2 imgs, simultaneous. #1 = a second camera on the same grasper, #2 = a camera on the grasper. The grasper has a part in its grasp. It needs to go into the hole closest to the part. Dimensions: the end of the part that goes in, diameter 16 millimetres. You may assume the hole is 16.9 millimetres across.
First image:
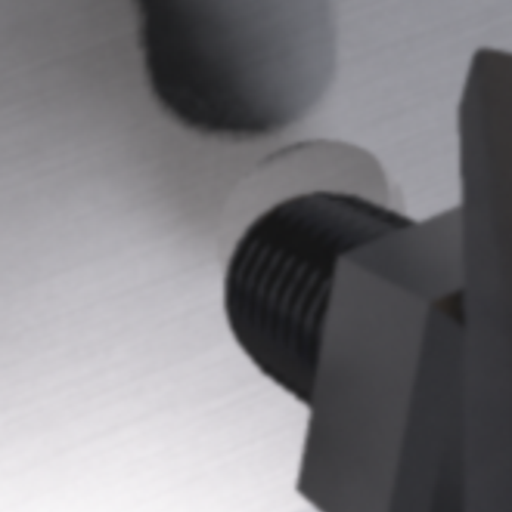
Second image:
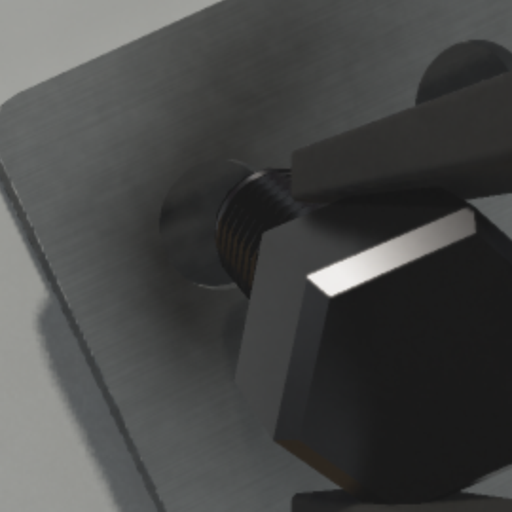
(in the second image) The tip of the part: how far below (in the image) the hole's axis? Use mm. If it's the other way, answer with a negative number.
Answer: -0.9

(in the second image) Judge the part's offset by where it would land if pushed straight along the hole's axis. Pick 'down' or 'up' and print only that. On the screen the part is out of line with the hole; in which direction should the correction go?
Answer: down

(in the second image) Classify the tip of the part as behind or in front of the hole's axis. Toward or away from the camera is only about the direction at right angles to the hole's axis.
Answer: behind

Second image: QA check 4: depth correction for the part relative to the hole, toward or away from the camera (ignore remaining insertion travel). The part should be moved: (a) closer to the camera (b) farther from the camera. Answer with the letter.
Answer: a

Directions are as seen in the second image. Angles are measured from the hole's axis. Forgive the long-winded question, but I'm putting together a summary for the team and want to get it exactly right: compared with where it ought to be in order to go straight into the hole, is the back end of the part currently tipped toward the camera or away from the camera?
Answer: Away

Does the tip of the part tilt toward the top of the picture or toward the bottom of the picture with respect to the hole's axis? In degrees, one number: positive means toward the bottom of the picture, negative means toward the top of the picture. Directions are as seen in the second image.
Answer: -11

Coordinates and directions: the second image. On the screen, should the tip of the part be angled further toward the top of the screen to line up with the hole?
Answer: No
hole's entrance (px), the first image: (313, 234)
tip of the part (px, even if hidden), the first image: (315, 286)
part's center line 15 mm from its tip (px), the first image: (388, 328)
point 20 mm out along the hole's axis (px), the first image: (398, 329)
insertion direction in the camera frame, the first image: [-0.39, -0.41, 0.83]
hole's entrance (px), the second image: (222, 225)
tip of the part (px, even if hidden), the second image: (274, 228)
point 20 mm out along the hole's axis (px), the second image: (266, 235)
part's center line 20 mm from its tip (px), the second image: (327, 277)
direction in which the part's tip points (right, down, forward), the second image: [-0.19, -0.40, 0.90]
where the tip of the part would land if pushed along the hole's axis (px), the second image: (249, 223)
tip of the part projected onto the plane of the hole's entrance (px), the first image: (272, 234)

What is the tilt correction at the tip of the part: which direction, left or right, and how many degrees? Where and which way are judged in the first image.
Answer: Right, 2°
